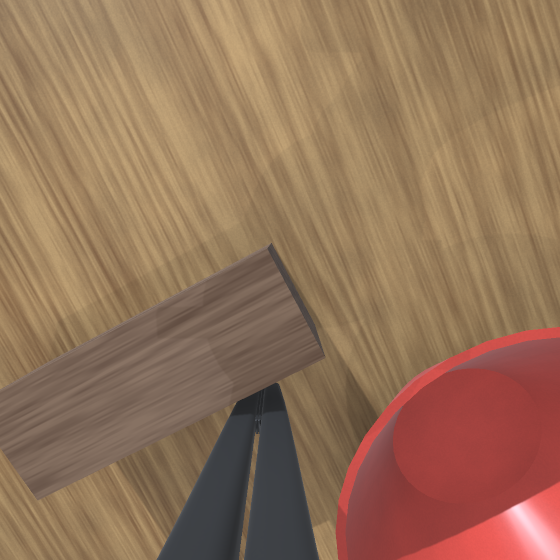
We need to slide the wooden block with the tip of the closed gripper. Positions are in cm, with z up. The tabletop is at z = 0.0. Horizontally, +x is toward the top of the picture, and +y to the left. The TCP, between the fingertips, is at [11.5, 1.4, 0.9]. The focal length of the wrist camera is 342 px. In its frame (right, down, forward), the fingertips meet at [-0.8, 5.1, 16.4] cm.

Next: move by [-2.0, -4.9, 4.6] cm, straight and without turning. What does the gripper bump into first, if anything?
The bowl

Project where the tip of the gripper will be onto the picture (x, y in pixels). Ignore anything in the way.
[393, 500]

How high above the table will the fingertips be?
5.6 cm

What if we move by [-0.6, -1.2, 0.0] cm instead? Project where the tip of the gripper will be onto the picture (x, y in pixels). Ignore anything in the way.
[287, 399]

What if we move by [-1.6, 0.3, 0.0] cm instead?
[257, 417]

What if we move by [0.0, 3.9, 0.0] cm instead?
[182, 386]
